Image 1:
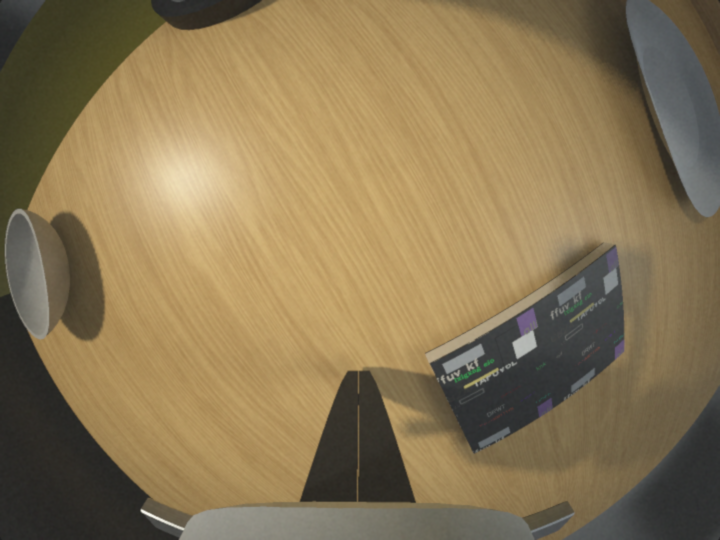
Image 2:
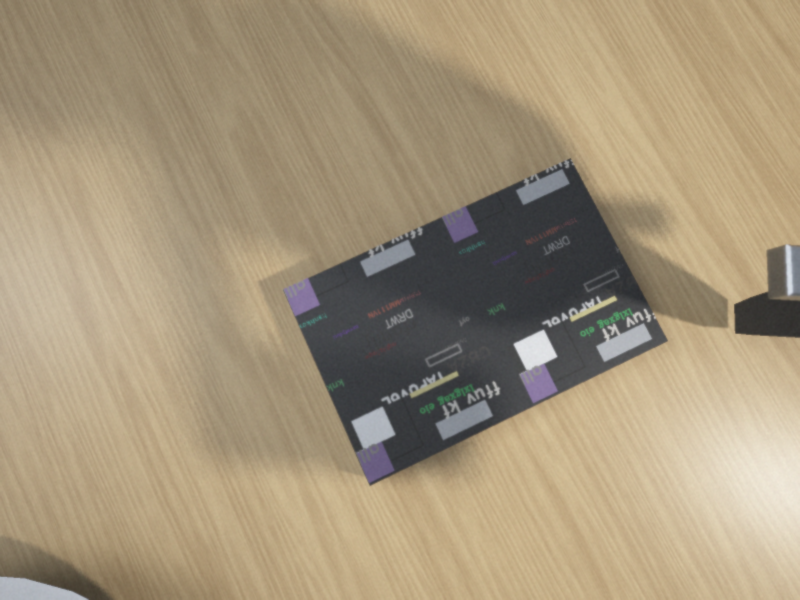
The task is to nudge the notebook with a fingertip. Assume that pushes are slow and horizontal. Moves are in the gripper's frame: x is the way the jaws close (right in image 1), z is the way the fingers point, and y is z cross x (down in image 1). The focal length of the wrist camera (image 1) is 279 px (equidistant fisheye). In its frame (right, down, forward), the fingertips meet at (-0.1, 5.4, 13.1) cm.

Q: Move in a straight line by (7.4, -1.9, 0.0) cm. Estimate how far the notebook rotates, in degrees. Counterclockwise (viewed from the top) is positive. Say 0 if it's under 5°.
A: -12

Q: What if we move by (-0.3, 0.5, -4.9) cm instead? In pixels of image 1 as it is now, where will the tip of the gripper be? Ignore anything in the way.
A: (348, 461)
